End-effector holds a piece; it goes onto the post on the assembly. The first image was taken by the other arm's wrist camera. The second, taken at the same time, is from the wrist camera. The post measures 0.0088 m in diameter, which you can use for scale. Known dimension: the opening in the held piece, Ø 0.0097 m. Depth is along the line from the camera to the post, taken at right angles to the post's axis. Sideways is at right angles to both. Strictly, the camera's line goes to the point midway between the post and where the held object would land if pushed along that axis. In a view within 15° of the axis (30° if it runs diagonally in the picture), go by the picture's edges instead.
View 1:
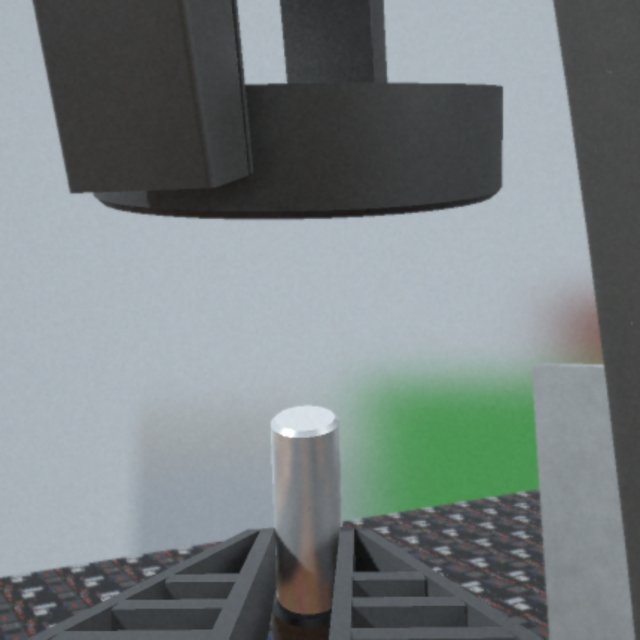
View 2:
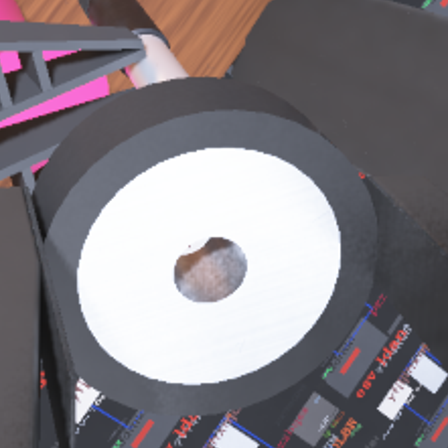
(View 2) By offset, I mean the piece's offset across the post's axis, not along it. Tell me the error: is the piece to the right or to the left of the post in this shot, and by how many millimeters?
To the left, 8.7 millimeters
